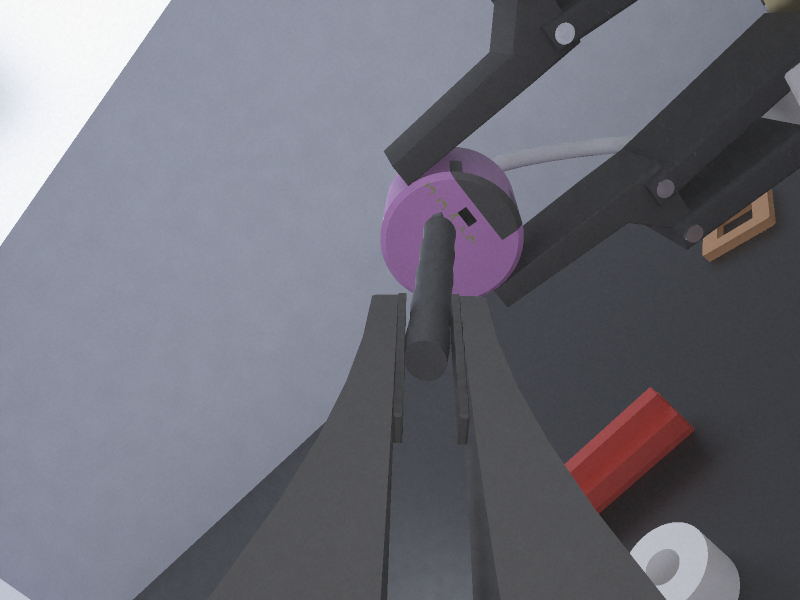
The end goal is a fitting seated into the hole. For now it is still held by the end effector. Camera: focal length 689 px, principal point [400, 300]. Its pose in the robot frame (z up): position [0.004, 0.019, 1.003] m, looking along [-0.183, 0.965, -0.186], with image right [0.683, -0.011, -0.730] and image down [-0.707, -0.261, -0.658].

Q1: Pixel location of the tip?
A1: [440, 222]
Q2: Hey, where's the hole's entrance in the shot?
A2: [467, 216]
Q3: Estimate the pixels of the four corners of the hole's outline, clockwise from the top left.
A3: [457, 212], [466, 206], [477, 221], [468, 227]
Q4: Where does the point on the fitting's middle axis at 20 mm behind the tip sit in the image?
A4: [435, 266]
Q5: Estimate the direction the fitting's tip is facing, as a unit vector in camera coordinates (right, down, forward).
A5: [0.09, -0.46, 0.88]
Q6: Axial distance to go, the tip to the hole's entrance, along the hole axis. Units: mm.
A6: 34.0 mm
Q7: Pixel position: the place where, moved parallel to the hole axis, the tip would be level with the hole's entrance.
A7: [439, 167]
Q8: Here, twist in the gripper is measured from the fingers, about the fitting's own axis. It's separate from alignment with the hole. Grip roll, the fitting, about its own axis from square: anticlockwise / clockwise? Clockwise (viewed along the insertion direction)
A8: anticlockwise
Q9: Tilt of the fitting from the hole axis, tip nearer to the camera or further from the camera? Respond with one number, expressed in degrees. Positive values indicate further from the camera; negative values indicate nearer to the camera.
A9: 1.0
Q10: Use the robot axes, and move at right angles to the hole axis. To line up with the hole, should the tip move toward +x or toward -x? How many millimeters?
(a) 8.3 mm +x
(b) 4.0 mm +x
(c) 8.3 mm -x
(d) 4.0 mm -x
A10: d
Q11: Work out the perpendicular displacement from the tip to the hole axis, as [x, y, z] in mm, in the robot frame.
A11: [-4.0, 2.5, -13.3]
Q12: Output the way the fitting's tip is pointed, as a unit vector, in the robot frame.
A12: [0.23, 0.97, 0.08]
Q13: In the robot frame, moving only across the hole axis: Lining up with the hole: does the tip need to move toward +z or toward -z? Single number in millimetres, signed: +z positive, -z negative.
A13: -13.3
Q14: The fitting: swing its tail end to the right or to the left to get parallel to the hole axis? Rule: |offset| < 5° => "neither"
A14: neither
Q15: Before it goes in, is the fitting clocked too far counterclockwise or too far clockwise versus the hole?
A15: clockwise
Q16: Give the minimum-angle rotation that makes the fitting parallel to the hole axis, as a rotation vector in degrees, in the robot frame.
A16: [2, -1, 1]
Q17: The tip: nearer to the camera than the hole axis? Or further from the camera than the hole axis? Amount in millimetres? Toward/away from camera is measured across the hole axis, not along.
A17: 12.9 mm nearer
